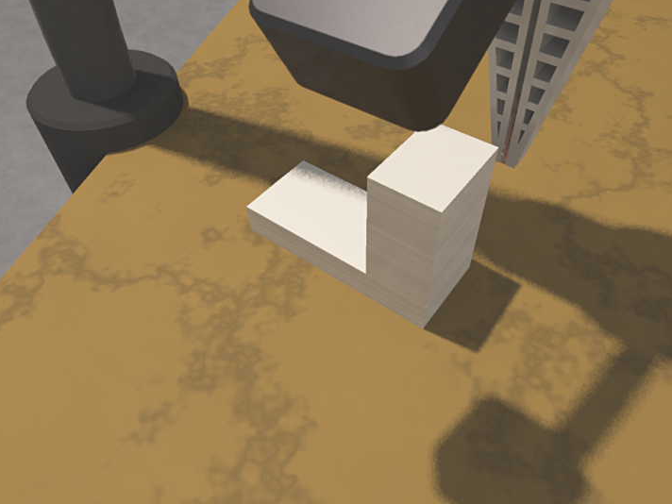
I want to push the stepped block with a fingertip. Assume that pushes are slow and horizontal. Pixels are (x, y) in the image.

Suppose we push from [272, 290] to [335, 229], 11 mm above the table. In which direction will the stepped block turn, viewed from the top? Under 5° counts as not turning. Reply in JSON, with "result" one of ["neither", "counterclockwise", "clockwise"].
{"result": "clockwise"}
